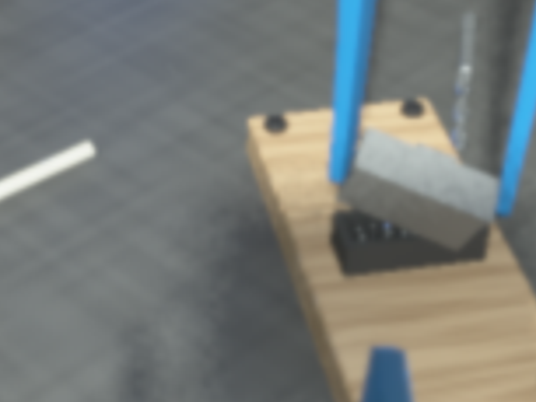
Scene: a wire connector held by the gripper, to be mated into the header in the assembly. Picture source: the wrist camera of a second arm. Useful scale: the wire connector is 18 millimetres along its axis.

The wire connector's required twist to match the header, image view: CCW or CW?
CCW
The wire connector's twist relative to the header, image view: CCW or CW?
CW
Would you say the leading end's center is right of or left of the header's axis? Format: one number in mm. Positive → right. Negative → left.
-2.2
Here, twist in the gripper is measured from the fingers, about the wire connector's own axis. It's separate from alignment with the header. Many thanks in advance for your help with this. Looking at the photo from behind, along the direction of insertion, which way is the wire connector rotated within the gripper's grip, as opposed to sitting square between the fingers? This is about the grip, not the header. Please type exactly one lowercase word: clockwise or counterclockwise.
clockwise
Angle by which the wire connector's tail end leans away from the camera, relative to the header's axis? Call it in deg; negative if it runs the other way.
-28
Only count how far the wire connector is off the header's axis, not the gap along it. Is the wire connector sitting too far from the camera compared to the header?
No
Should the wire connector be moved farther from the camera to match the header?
Yes
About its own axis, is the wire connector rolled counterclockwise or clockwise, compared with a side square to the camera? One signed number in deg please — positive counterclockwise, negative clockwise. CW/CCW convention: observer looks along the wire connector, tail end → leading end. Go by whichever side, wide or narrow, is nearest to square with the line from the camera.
19
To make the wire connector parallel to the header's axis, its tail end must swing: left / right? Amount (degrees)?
15° left
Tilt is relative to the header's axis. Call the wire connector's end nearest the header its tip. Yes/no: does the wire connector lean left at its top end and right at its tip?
no
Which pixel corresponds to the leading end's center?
(401, 207)
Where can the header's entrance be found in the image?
(410, 220)
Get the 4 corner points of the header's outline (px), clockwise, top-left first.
(341, 215), (467, 200), (481, 226), (352, 241)
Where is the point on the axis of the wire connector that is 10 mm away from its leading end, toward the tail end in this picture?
(417, 189)
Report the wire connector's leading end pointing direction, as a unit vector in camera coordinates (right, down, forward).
[-0.14, 0.31, 0.94]
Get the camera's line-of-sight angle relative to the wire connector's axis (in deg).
28
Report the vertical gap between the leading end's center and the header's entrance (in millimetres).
6.0
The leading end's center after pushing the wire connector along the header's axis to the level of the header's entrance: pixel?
(398, 230)
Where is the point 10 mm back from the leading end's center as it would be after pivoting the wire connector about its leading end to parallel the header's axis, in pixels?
(406, 168)
